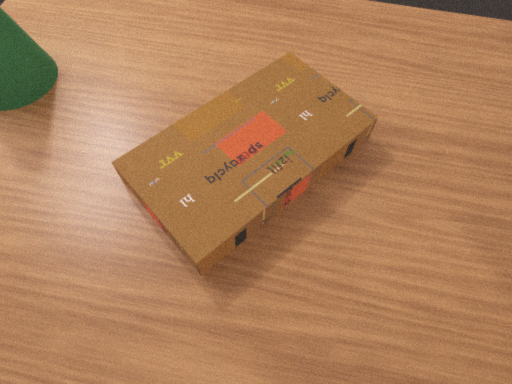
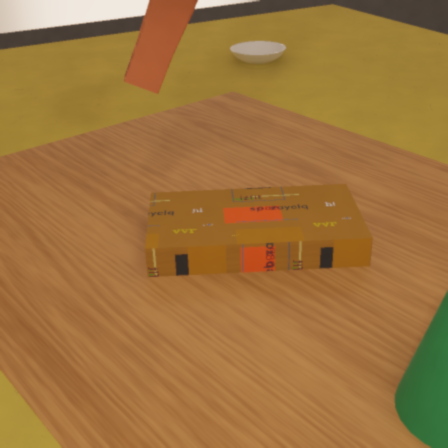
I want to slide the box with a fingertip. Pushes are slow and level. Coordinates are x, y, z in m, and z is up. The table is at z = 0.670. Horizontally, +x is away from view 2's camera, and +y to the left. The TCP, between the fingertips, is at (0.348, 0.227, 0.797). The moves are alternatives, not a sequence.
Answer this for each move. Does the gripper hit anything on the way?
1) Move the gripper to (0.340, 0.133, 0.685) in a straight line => Yes.
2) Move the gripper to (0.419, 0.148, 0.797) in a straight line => No.
